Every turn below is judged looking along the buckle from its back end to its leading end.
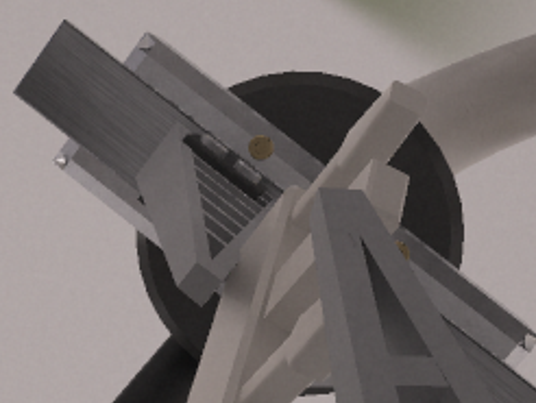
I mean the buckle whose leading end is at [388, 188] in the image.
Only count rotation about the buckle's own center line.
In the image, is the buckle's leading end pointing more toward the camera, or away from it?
toward
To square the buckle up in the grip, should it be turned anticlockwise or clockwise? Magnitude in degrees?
16° anticlockwise
